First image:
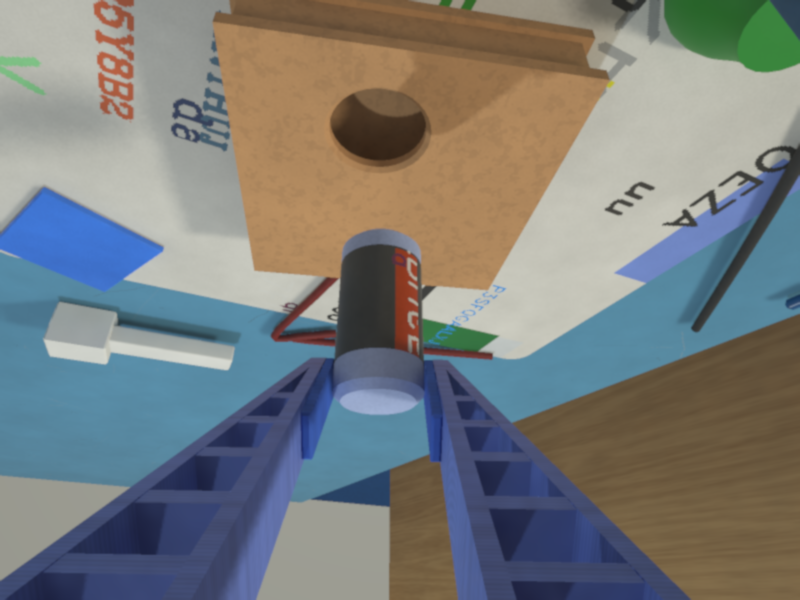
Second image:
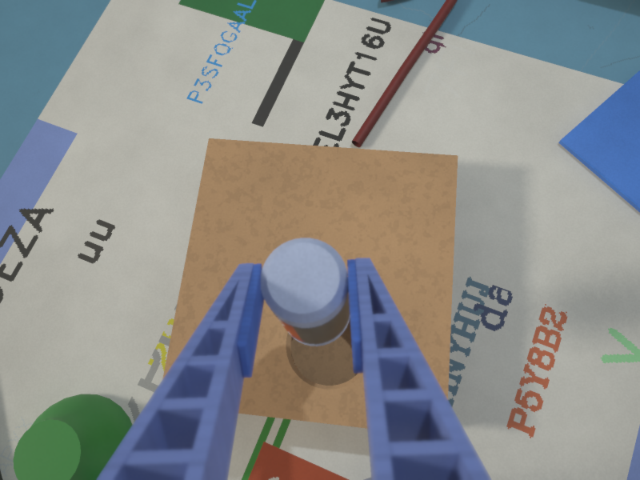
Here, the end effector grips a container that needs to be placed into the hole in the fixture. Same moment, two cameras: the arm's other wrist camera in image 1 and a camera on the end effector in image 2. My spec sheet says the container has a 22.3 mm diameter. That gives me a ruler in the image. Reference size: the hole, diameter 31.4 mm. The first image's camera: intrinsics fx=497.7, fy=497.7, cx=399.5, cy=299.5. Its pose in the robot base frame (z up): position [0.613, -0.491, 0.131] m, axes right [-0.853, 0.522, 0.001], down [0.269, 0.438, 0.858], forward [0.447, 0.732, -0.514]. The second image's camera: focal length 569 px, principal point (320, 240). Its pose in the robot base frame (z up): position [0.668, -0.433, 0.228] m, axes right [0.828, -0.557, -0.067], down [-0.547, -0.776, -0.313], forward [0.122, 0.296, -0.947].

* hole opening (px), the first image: (377, 134)
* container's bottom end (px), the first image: (381, 248)
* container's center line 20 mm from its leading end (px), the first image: (380, 309)
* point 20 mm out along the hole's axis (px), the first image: (376, 179)
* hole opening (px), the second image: (329, 344)
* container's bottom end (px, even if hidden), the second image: (316, 312)
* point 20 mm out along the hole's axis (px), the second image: (326, 336)
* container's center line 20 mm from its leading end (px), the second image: (311, 299)
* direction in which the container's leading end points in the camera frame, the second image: [0.07, 0.31, 0.95]
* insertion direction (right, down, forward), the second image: [0.07, 0.31, 0.95]
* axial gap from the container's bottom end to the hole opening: 42.6 mm
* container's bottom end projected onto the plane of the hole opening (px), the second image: (324, 333)
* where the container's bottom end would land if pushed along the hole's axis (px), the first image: (384, 144)
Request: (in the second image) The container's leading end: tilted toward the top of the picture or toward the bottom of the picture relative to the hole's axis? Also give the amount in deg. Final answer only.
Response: 0 degrees
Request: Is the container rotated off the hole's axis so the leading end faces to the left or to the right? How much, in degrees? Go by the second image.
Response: 0 degrees
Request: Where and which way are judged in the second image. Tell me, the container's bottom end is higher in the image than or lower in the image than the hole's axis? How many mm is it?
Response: higher, 4.4 mm
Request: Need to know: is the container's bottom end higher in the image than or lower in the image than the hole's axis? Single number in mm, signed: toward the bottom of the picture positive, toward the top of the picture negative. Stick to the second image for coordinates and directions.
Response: -4.4
